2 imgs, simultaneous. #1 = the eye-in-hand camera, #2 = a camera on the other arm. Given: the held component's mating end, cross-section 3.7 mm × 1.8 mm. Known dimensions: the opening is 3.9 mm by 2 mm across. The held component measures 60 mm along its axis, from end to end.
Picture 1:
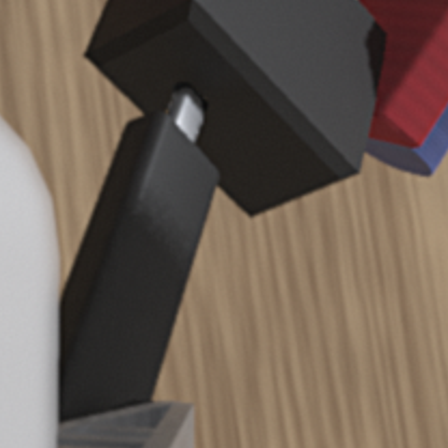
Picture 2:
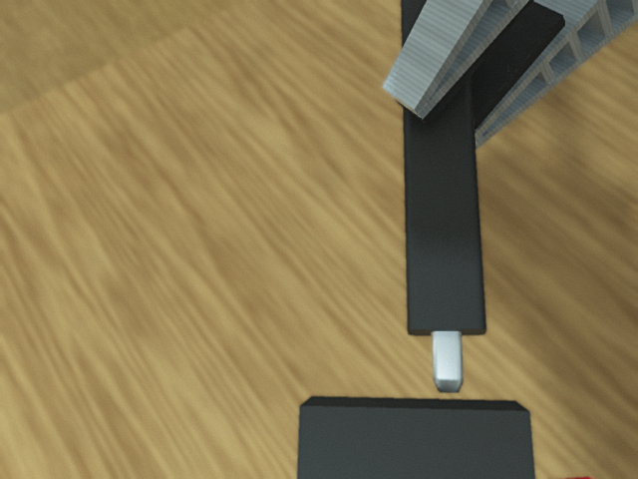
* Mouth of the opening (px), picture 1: [190, 97]
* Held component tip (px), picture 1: [191, 96]
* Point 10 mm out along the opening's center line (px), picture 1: [164, 173]
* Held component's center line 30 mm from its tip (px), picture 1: [103, 356]
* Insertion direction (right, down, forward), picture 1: [0.20, -0.71, 0.67]
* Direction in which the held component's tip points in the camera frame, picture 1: [0.20, -0.71, 0.67]
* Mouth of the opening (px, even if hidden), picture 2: [442, 402]
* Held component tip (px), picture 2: [448, 392]
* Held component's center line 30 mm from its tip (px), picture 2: [439, 164]
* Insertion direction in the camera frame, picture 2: [-0.03, 0.95, -0.32]
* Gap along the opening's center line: 1.0 mm
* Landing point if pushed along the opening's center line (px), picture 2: [449, 401]
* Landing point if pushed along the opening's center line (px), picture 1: [193, 89]

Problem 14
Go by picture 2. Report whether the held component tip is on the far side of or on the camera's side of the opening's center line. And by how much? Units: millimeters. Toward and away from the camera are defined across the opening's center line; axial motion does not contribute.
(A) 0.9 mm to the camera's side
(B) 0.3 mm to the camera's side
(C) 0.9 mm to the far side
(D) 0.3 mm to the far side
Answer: A

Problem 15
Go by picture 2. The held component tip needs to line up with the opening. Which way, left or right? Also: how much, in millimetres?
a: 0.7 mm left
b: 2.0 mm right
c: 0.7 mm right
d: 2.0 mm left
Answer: a

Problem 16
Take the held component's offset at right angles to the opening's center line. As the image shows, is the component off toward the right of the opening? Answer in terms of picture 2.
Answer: Yes

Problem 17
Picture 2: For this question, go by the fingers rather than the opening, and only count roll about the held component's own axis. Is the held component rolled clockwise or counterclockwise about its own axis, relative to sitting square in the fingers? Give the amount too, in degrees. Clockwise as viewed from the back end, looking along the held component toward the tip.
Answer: Counterclockwise, 23 degrees

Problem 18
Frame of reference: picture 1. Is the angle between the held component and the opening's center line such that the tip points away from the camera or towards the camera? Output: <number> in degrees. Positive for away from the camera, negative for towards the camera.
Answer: 0
